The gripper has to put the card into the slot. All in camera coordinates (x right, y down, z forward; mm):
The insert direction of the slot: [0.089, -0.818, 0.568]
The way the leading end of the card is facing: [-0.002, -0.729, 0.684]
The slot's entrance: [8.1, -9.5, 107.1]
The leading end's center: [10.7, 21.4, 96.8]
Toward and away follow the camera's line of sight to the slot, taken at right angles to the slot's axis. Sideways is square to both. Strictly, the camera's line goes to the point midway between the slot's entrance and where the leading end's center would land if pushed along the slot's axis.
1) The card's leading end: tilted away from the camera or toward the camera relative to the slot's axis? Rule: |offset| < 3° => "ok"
Away
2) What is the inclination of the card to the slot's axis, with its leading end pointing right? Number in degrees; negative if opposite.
-6
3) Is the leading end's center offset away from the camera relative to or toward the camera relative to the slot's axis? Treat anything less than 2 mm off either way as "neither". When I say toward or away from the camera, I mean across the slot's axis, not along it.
Away
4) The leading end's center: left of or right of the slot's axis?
Right
